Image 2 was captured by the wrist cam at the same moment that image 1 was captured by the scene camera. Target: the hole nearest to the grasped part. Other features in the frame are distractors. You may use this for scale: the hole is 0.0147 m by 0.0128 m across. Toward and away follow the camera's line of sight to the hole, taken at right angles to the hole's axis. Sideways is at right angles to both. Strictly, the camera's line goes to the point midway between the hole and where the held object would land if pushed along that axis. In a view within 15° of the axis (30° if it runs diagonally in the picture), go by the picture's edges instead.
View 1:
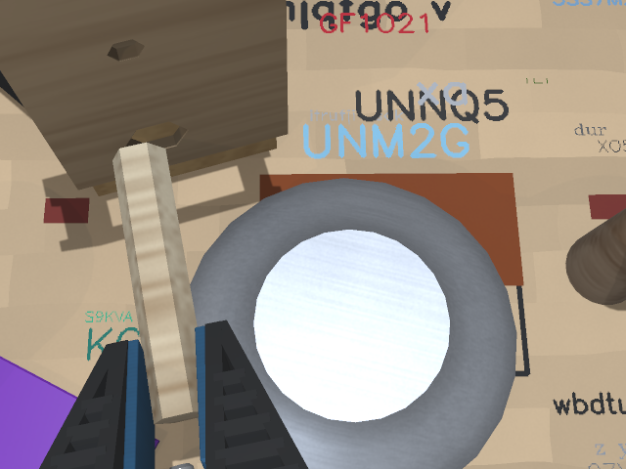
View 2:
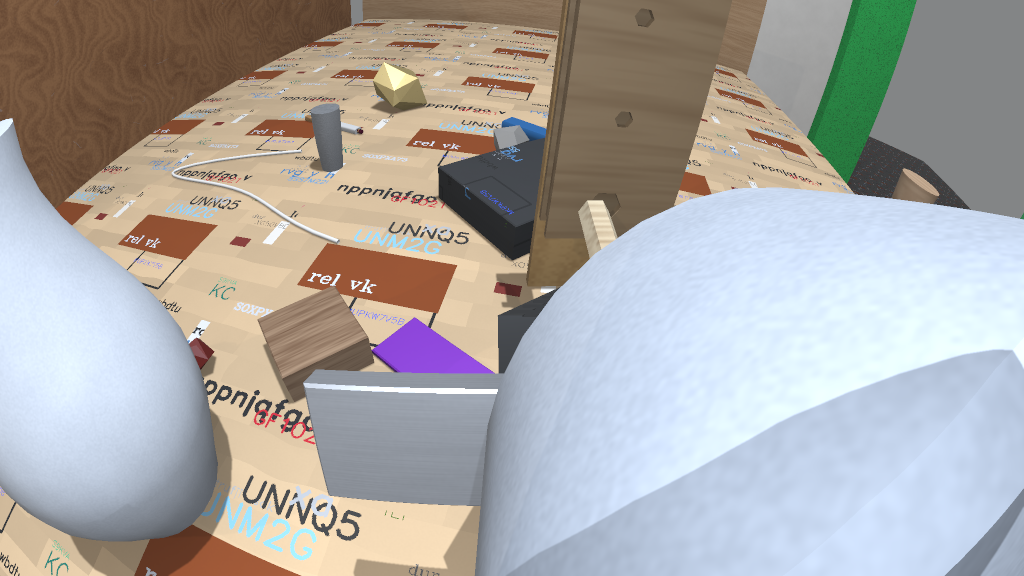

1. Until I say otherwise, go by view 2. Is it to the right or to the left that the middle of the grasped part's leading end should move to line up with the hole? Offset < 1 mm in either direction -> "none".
Right

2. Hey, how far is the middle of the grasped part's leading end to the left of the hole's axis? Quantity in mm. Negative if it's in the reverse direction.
+4.8

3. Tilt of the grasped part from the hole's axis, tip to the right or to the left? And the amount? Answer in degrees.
Right, 4°

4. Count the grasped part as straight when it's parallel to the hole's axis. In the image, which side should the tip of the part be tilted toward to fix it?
Left

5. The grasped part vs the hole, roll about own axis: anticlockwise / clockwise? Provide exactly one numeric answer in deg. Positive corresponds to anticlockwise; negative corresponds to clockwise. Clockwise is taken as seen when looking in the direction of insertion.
+5
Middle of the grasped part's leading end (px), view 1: (139, 154)
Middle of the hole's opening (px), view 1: (157, 138)
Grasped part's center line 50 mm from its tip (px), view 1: (174, 363)
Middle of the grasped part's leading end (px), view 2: (593, 211)
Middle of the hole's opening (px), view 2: (604, 206)
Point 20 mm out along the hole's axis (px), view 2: (618, 236)
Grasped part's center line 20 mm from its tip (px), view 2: (602, 242)
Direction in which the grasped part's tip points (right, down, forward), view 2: [-0.03, -0.70, 0.72]
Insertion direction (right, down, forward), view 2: [-0.11, -0.69, 0.72]
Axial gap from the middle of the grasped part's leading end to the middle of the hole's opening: 2.4 mm
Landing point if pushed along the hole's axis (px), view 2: (592, 208)
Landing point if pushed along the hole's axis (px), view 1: (136, 145)
